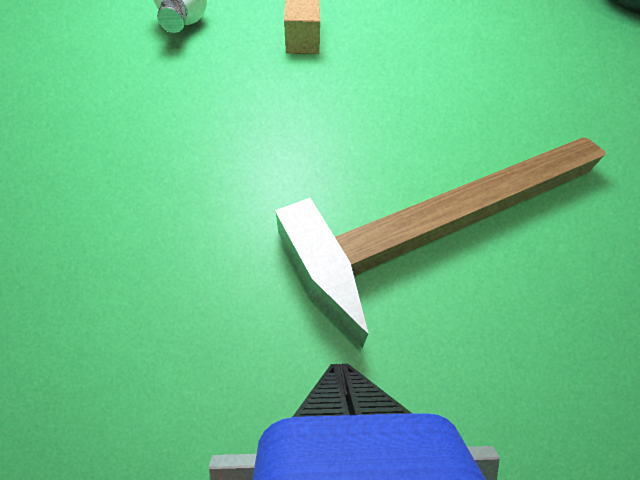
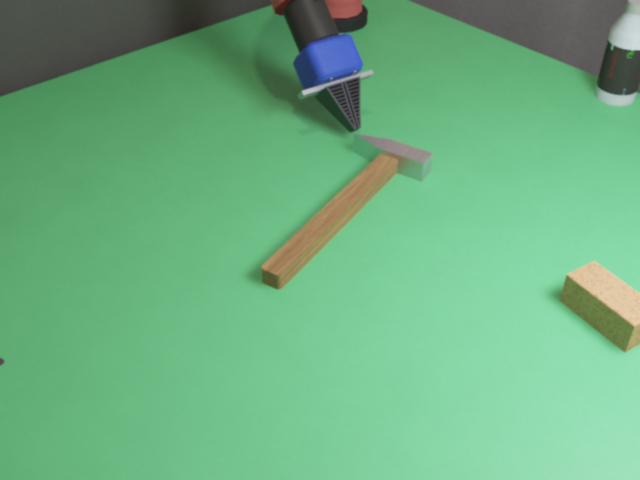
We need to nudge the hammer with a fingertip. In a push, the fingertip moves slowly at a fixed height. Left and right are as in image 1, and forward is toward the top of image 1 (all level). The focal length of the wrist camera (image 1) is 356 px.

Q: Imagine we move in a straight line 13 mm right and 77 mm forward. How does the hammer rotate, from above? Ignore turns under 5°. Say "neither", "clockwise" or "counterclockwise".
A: counterclockwise

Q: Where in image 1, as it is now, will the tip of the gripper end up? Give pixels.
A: (355, 251)
